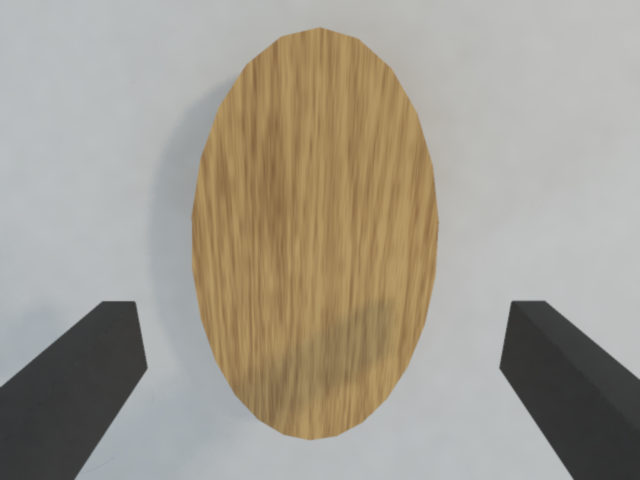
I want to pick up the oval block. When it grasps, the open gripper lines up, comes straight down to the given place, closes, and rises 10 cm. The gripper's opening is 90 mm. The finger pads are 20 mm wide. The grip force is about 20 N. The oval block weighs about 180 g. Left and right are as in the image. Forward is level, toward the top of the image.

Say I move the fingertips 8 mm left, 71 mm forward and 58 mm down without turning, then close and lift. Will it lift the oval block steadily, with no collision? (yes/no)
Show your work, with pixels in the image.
Open fingertips: (161, 50) and (435, 48)
Their height above the table: 11 mm
Way in: clear.
The fingers overlap it by 22 mm from their tips.
They meet a corner or a slope.
That's too steep for friction to hold.
Answer: no

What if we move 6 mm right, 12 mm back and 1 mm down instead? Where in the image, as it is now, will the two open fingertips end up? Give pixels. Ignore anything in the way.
(175, 374) and (521, 374)

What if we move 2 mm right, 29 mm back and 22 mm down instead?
(191, 374) and (466, 374)
